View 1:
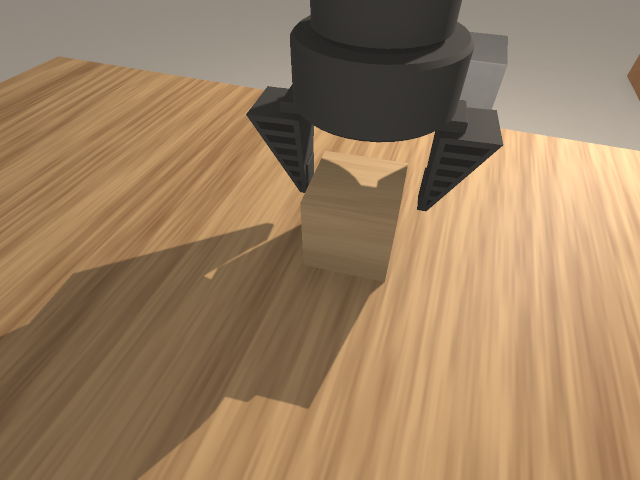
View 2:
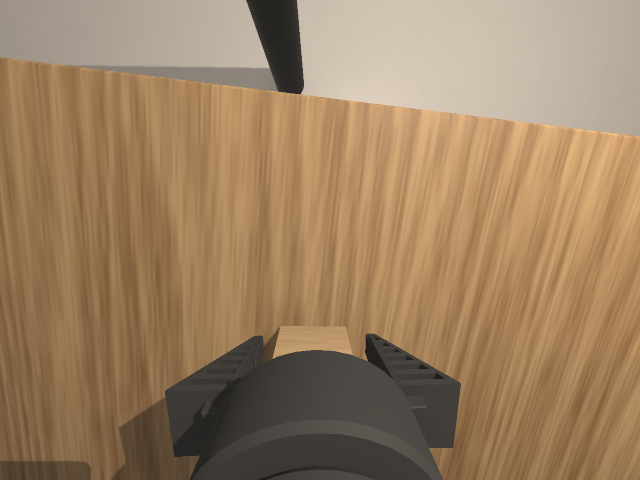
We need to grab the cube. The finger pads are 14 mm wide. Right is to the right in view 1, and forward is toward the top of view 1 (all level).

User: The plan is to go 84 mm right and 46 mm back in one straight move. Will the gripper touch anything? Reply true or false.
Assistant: true
